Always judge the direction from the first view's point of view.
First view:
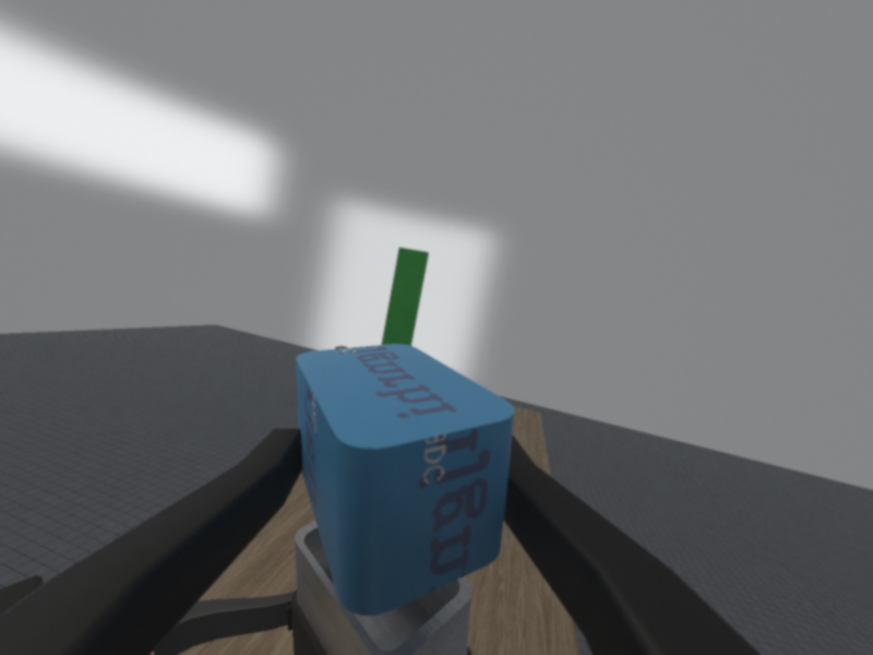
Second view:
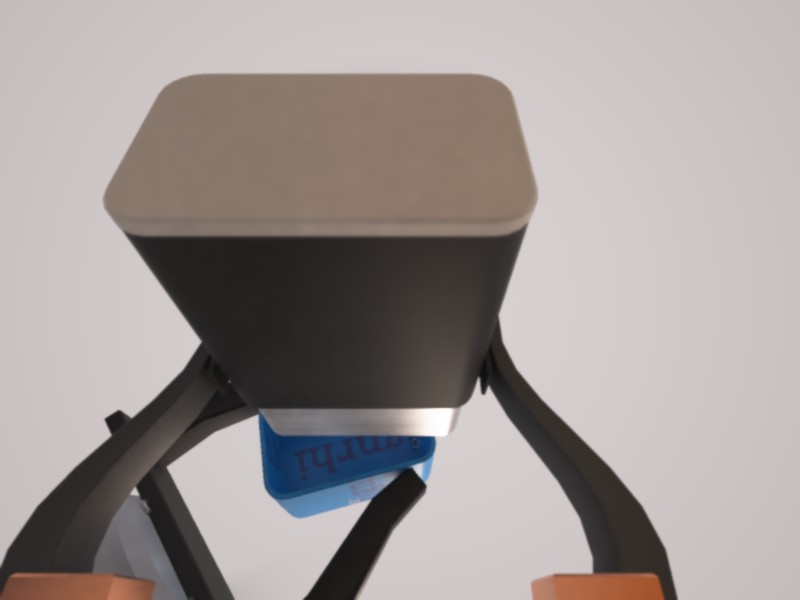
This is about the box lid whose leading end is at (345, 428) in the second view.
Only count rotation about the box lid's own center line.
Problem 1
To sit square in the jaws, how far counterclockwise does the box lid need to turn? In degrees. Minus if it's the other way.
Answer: -25
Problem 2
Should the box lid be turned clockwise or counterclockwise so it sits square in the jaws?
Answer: clockwise
